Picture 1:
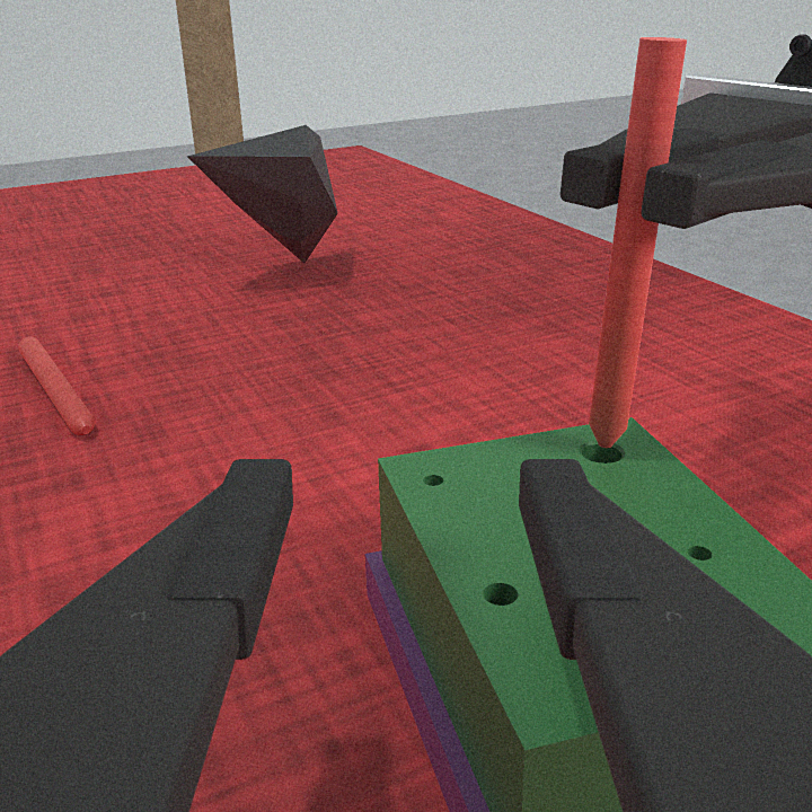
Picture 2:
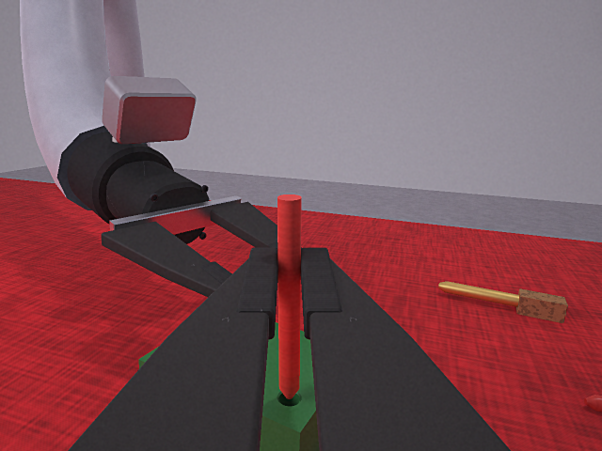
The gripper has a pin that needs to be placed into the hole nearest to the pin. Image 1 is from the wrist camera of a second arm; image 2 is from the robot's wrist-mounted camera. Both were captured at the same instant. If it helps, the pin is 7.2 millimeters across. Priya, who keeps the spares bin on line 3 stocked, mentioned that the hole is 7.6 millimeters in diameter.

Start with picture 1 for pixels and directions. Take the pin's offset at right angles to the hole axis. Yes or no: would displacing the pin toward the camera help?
Yes
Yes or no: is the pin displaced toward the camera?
No
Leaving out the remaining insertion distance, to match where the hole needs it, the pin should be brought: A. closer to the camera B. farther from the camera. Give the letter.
A
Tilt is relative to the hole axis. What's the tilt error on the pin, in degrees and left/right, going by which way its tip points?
2.6° left
